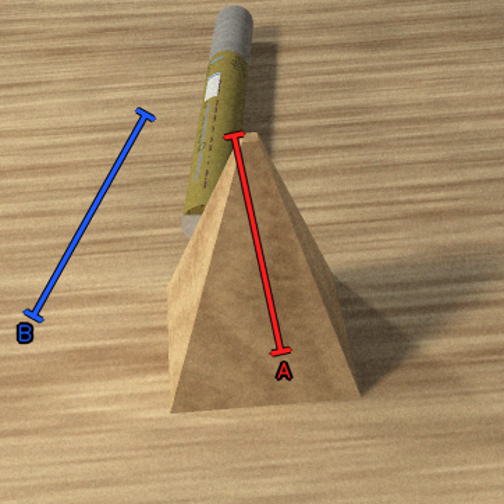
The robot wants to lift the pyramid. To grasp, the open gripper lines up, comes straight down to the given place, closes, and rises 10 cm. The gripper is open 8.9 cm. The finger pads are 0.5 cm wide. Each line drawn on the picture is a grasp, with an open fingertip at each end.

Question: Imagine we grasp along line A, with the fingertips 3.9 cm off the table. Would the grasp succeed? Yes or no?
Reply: Yes
